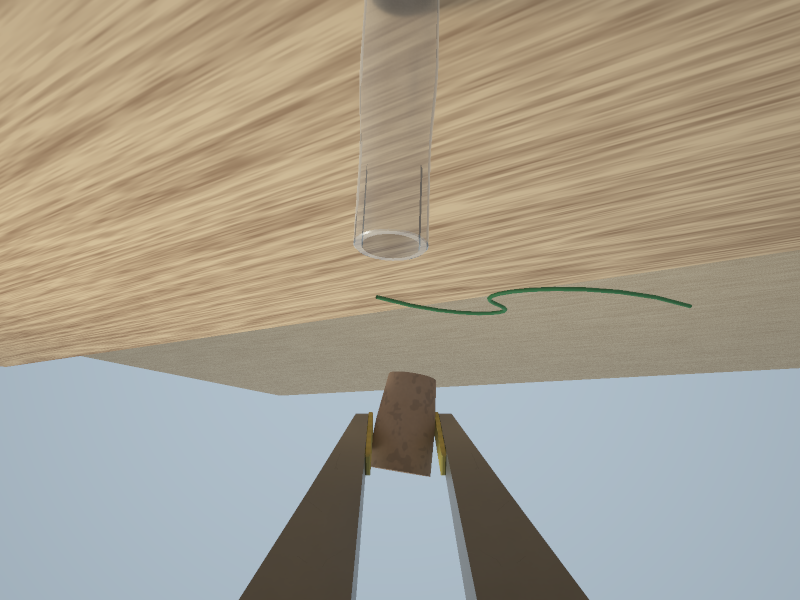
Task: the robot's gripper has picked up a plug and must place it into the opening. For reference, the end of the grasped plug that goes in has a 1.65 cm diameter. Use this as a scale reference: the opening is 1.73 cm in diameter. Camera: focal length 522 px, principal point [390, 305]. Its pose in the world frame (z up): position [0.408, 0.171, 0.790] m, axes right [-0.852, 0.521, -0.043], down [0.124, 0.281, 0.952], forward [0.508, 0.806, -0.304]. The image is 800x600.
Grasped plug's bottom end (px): [412, 377]
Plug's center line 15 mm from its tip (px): [404, 430]
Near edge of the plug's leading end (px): [413, 372]
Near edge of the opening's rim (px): [390, 233]
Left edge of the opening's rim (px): [361, 245]
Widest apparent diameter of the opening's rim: 59 px
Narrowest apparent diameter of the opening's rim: 24 px
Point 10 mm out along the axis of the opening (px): [389, 278]
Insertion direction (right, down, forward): [0.04, -0.95, 0.30]
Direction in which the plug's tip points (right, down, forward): [0.16, -0.94, 0.31]
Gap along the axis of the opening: 37 mm
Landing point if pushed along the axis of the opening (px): [415, 257]
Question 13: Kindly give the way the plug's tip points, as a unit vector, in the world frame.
[-0.10, 0.07, -0.99]
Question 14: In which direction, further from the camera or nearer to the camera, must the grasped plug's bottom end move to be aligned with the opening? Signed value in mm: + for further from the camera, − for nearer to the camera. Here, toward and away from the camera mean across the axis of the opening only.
-8
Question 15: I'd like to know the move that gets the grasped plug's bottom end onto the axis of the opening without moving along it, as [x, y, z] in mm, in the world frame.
[2.7, -10.4, 0.0]
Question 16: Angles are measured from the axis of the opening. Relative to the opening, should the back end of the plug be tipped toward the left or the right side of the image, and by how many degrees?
Toward the right side, 6.8 degrees
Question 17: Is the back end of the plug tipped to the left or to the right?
left
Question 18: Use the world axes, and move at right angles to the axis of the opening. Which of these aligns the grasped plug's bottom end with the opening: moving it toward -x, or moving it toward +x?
+x
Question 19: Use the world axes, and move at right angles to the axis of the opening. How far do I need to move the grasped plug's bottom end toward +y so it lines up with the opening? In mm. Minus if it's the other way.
-10
